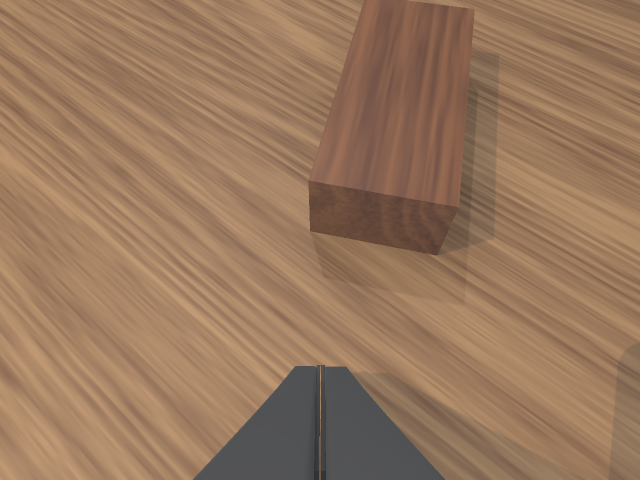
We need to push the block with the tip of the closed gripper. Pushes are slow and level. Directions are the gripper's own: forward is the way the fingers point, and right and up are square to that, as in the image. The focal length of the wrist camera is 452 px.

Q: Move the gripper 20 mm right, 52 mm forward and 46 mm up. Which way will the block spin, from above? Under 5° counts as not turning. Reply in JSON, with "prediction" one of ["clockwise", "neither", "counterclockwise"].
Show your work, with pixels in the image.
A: The push goes from [320, 383] to [382, 164].
In the image, it goes mostly up.
The center of mass is at [398, 112].
The push's line passes through the center of mass.
Pushing up, through the center of mass, slides it with almost no turn.
Answer: {"prediction": "neither"}

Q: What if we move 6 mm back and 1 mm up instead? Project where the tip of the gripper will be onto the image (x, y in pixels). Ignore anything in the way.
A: [320, 394]
